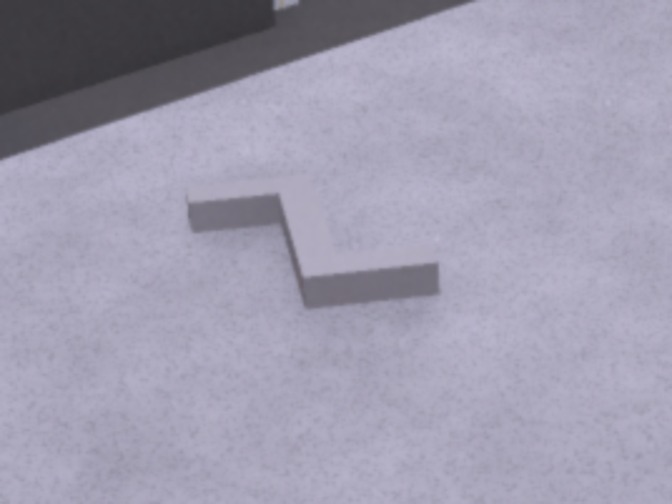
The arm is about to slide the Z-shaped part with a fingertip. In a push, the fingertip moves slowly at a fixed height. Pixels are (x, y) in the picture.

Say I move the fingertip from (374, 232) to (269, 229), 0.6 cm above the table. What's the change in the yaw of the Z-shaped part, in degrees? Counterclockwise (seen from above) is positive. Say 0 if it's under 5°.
22
